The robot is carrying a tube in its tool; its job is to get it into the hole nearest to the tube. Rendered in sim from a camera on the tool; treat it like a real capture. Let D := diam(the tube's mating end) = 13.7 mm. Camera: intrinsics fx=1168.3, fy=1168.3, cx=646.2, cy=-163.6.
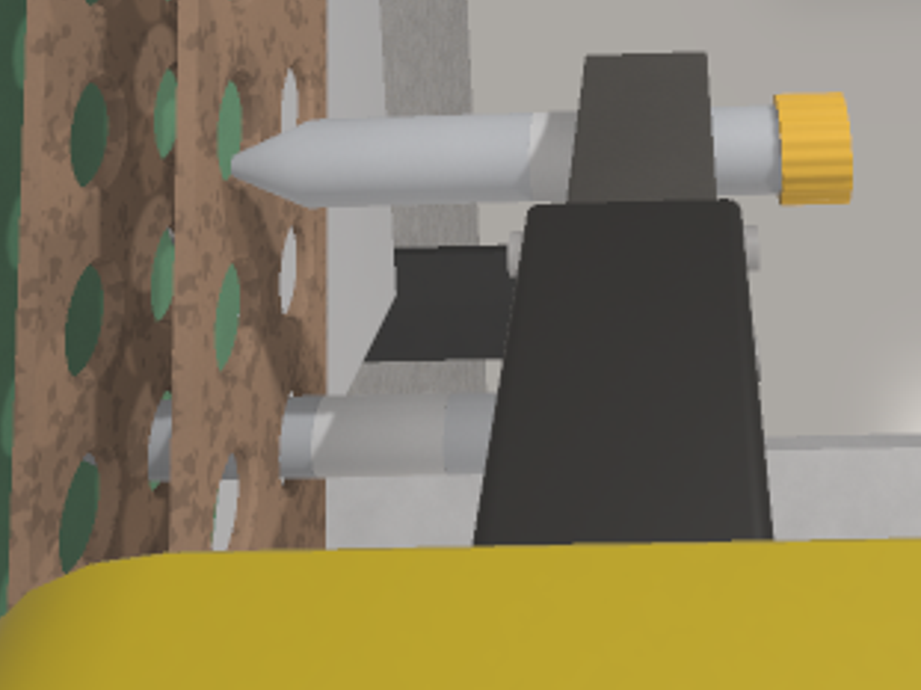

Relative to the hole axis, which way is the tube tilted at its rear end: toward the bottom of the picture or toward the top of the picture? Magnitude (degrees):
0 deg
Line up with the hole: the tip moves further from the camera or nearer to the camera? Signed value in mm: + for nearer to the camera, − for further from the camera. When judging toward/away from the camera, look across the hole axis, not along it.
-8.3
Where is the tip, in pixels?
(234, 165)
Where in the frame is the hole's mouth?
(240, 129)
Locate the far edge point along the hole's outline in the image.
(259, 130)
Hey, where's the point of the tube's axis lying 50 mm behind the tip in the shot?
(545, 156)
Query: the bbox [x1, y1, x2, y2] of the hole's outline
[220, 76, 259, 184]
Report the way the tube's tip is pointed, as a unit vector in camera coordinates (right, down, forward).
[-1.00, 0.04, 0.02]
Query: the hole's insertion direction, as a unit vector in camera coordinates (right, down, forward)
[-1.00, 0.03, 0.03]
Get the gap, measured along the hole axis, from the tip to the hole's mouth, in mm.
2.5 mm
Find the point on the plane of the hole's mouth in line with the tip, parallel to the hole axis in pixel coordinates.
(219, 166)
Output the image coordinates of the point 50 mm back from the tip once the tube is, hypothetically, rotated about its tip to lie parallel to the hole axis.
(545, 157)
